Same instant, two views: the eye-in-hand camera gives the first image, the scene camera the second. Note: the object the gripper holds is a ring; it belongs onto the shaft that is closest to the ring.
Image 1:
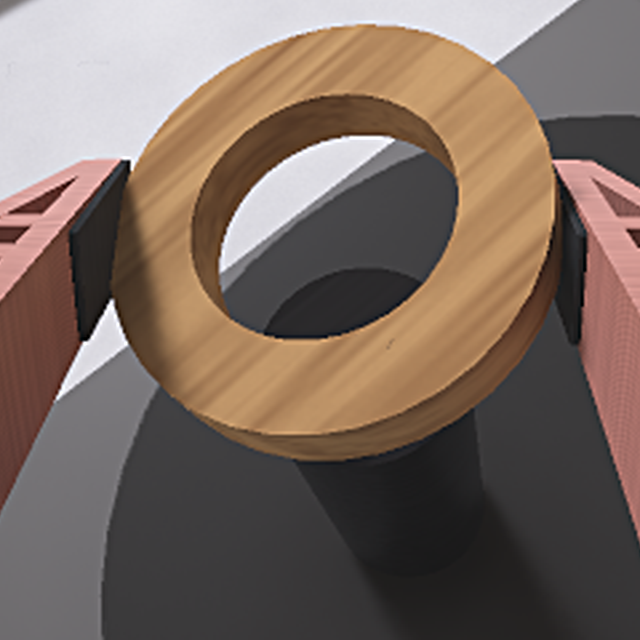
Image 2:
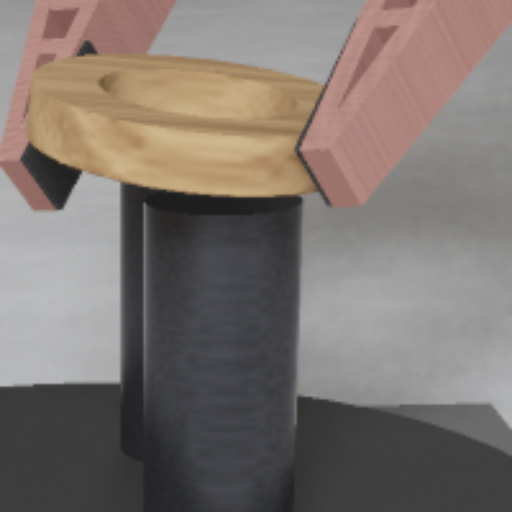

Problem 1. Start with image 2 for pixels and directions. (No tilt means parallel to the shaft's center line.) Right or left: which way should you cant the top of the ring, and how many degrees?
Left, 7 degrees

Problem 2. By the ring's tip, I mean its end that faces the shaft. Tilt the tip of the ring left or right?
Right

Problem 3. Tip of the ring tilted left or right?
Left

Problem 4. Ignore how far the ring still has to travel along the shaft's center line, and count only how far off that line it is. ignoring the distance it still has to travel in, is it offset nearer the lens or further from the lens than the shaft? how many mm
nearer the lens, 8.7 mm

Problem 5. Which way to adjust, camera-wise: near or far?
Far.

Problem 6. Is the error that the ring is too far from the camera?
No

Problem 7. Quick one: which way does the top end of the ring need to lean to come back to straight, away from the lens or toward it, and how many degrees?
Away from the lens, 5°

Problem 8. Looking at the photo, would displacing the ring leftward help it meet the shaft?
No
